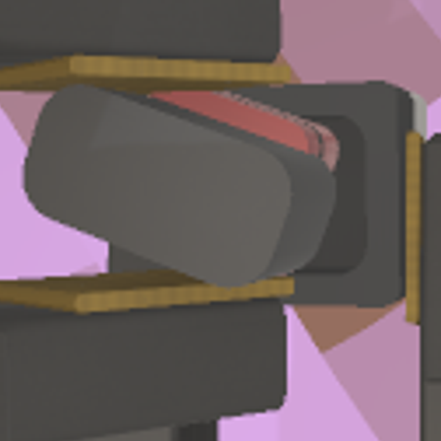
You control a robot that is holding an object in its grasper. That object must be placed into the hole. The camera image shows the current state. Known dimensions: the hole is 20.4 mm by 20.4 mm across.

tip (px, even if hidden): [249, 182]
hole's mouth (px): [288, 195]
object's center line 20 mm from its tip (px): [197, 183]
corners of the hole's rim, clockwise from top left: [211, 119], [365, 114], [367, 274], [214, 274]
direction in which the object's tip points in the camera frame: [0.30, -0.04, 0.95]
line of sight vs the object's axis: 15.5°
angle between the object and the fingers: 36.4°

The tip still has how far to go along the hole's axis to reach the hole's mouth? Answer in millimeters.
Can't tell exactly when looking along the axis: roughly 3 to 21 mm. A look from the side would help.
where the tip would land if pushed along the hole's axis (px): [282, 181]
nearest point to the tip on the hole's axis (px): [255, 198]

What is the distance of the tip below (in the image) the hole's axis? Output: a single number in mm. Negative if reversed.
-2

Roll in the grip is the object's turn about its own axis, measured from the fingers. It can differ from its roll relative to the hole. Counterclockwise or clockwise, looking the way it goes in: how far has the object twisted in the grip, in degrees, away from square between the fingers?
clockwise, 21.0 degrees

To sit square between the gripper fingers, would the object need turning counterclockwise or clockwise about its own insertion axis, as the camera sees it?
Counterclockwise

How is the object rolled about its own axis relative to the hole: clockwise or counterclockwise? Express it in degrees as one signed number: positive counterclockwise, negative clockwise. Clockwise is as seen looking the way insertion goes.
-21.0

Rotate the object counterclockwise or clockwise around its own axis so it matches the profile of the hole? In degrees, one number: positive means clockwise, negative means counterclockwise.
-21.0

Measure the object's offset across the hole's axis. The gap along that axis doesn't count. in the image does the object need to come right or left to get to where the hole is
right

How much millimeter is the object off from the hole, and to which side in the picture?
1 mm to the left

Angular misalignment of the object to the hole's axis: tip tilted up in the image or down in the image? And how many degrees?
0.0°
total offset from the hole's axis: 2 mm
